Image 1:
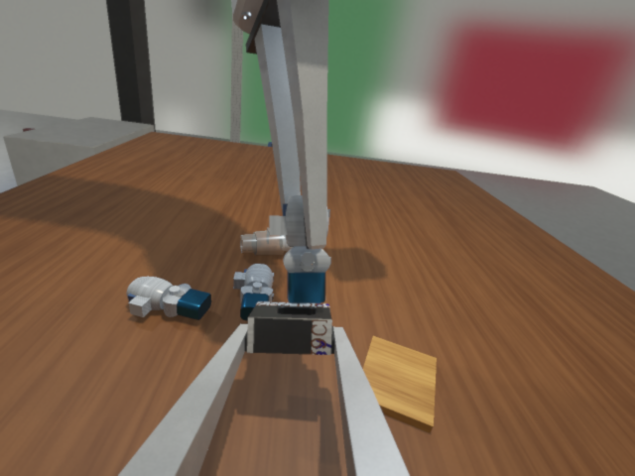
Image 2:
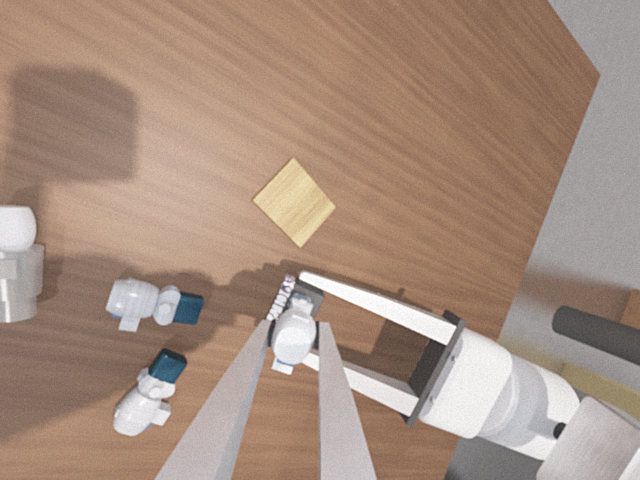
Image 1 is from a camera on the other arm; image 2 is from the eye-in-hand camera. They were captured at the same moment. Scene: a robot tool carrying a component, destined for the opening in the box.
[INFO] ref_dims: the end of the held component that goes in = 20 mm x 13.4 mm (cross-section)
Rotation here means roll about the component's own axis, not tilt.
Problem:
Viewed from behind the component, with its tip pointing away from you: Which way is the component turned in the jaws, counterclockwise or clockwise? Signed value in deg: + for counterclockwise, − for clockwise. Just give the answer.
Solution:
-17
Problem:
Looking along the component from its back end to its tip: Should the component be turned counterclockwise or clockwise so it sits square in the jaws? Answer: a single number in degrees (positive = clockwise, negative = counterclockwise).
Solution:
-17
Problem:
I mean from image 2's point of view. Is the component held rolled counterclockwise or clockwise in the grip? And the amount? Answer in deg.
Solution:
17 deg clockwise
